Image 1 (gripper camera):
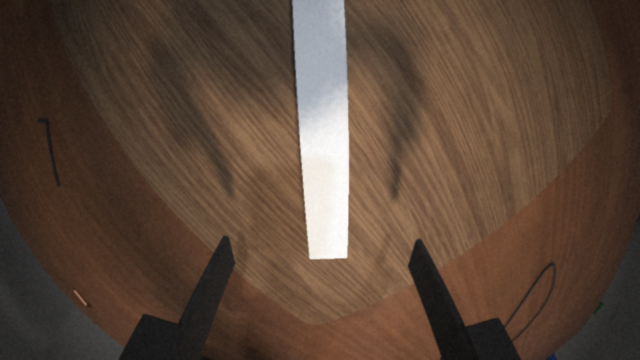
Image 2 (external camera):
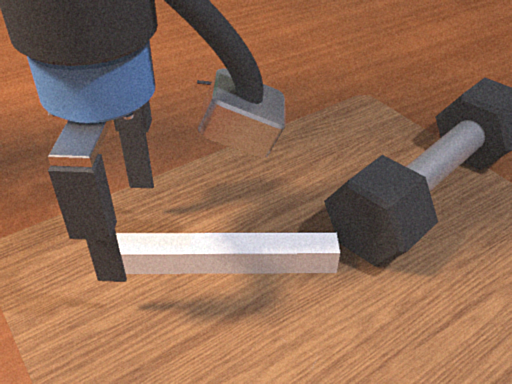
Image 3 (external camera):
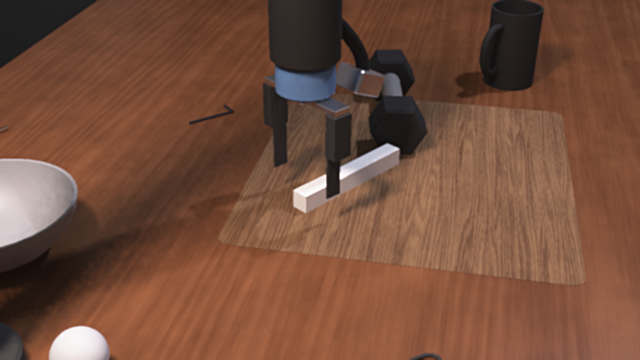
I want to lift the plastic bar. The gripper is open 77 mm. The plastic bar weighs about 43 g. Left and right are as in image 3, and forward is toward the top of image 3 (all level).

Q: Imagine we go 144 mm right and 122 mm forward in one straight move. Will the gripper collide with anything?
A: Yes
